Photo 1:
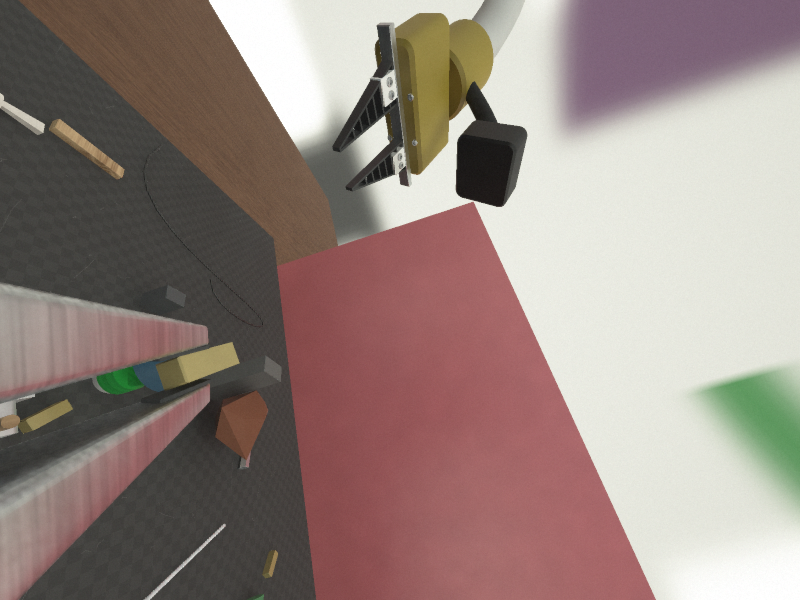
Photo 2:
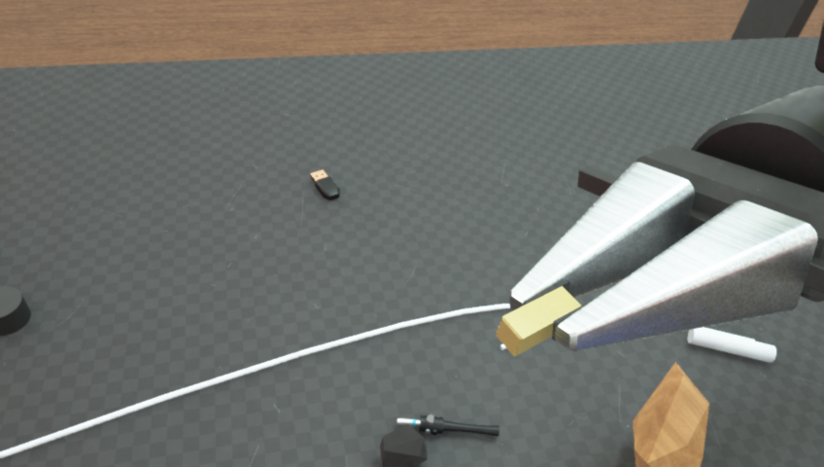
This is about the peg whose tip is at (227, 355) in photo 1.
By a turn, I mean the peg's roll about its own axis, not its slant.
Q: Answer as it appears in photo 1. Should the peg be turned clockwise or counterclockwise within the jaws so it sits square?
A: clockwise
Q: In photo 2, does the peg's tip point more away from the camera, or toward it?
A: toward
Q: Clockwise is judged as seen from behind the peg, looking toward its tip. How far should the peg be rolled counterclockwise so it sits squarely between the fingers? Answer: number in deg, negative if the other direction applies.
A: -18.8
